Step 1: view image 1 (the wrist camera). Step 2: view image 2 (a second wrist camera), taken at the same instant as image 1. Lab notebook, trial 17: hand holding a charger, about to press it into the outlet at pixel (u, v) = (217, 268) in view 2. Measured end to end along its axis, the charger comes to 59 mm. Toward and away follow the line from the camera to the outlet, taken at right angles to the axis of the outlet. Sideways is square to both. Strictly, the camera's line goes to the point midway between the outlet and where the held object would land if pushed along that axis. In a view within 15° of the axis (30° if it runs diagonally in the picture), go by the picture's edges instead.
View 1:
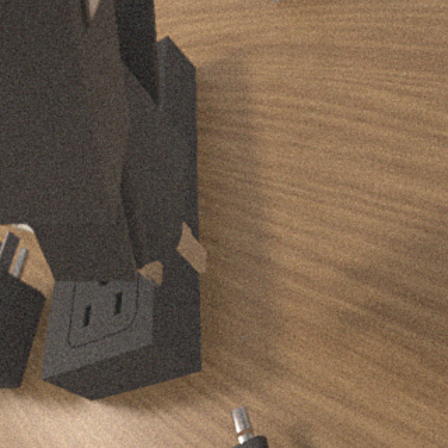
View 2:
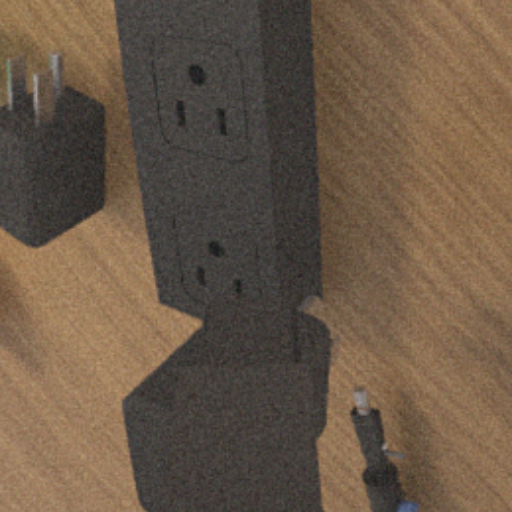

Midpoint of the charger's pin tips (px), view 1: (182, 254)
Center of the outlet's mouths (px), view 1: (103, 294)
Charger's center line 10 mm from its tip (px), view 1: (161, 231)
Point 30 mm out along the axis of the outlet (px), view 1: (25, 244)
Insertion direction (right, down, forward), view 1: [0.56, 0.46, 0.69]
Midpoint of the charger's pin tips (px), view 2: (314, 322)
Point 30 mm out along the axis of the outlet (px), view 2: (144, 328)
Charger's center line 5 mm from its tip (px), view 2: (305, 333)
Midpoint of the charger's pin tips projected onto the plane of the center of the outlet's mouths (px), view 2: (324, 311)
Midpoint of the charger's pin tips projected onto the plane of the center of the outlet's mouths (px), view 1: (193, 262)

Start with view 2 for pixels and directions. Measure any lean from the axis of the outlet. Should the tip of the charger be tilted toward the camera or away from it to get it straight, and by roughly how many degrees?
Toward the camera, 6°

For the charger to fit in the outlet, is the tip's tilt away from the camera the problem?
Yes

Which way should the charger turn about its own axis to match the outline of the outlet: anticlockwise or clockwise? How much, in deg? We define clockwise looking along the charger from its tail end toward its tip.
Anticlockwise, 2°

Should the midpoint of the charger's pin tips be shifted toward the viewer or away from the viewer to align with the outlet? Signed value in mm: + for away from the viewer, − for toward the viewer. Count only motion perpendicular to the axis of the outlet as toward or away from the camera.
18

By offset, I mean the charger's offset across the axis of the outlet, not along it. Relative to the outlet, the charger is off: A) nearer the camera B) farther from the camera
A
